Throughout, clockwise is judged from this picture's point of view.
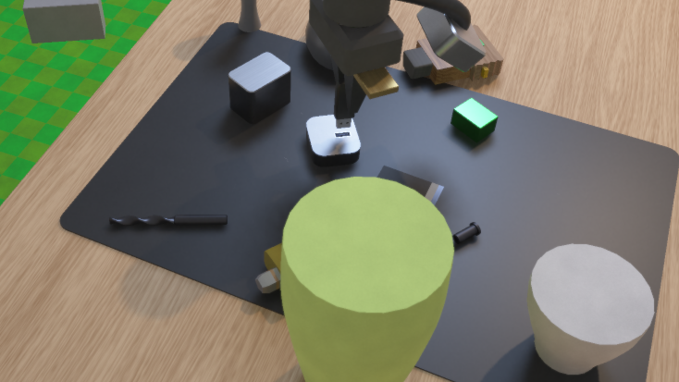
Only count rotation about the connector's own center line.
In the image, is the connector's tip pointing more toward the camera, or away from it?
away
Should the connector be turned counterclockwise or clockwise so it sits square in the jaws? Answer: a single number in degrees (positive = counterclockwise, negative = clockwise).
12
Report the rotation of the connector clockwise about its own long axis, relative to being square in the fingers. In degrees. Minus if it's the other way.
12
